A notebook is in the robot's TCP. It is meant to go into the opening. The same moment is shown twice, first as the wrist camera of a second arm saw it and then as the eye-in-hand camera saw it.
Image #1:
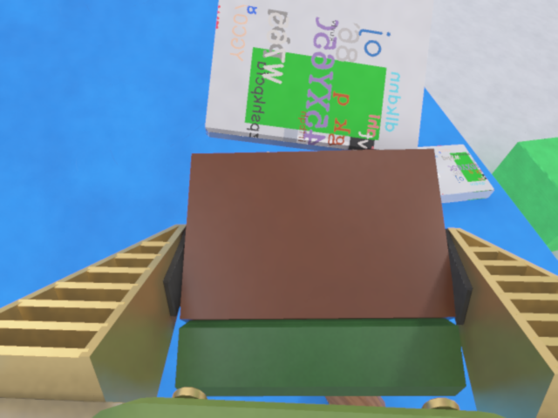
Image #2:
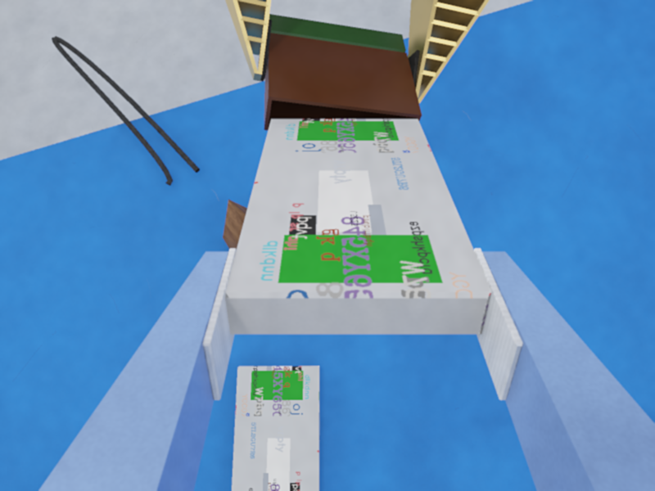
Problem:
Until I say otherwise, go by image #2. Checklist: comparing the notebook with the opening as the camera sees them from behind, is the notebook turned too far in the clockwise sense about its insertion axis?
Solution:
No
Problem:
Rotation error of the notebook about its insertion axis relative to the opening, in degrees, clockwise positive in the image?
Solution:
-11
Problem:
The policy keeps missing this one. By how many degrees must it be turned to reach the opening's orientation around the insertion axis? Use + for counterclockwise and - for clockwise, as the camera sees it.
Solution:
-11°
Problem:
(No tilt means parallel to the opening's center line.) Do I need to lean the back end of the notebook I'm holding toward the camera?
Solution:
No.
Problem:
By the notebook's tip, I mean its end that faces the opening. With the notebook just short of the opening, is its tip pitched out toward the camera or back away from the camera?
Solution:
Back away from the camera
